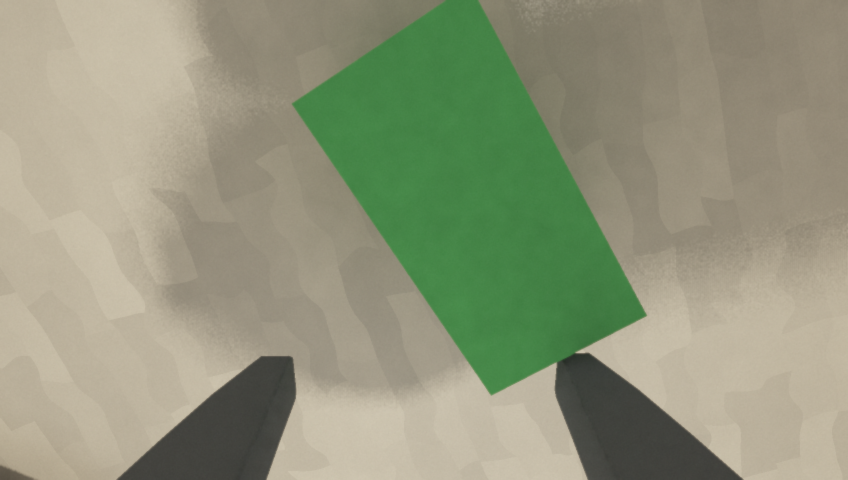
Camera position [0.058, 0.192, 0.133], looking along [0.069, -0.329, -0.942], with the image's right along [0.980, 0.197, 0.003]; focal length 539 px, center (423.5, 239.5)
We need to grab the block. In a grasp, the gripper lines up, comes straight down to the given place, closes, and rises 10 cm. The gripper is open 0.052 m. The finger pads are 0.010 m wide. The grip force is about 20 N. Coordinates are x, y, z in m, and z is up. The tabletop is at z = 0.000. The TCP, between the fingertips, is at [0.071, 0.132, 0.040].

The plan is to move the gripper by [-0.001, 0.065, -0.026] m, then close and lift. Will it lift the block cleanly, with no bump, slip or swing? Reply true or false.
false

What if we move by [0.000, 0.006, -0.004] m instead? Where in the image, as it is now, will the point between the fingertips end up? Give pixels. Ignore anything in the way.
[430, 339]

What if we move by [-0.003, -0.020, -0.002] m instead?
[392, 441]

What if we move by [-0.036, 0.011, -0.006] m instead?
[260, 279]

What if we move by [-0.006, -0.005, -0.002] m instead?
[393, 383]
